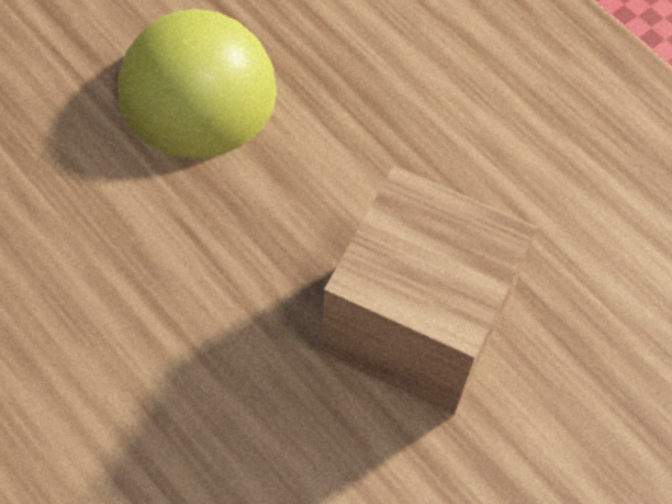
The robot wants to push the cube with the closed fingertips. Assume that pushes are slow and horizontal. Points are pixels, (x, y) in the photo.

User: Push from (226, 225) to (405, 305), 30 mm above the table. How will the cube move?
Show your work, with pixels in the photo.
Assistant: In the photo, it goes mostly right.
The center of mass is at (424, 293). Projected to the push's height, it's at (425, 289).
The push's line passes below the center of mass.
Pushing right, below the center of mass, turns it counterclockwise.
Answer: It slides, and turns counterclockwise by about 30° (seen from above).
